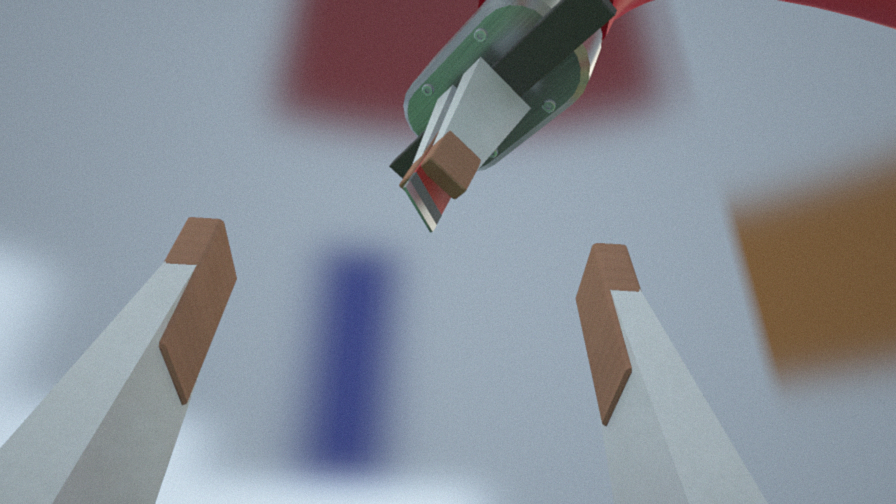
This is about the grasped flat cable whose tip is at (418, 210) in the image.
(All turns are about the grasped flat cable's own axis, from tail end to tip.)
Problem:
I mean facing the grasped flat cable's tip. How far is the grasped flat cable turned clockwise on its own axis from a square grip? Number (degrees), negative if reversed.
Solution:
18
